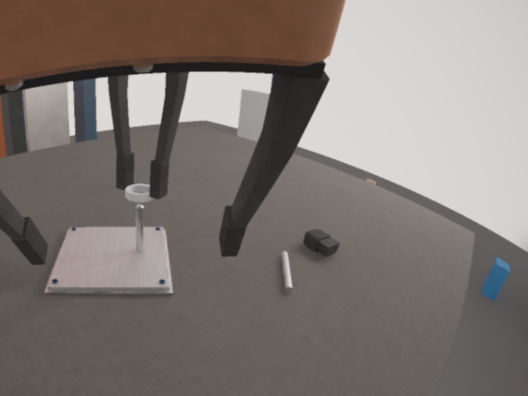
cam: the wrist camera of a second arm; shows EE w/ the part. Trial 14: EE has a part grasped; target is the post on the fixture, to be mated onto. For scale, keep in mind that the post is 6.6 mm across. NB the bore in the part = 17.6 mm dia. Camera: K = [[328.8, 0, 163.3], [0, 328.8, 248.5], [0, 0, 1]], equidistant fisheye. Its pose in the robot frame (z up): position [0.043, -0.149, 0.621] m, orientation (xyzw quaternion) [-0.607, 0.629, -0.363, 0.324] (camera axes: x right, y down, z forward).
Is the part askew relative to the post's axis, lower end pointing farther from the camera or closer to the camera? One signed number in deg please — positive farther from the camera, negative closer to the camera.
0
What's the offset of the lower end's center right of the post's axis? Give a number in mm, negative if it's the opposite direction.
0.6
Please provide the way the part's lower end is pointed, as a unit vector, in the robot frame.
[0.00, 0.00, -1.00]
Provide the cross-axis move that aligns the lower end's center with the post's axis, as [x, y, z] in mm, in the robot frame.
[-0.6, 0.6, 0.0]
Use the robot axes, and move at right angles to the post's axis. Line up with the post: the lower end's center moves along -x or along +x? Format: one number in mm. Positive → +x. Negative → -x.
-0.6
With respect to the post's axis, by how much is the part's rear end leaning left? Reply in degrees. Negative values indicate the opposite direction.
0
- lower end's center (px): (140, 196)
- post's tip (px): (139, 205)
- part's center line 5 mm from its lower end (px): (140, 190)
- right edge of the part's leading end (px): (154, 196)
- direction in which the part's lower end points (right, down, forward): [-0.04, 0.85, 0.52]
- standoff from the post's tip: 7.6 mm
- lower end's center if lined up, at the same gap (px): (139, 196)
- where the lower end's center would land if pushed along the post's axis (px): (140, 205)
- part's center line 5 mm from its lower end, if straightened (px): (140, 190)
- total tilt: 0°
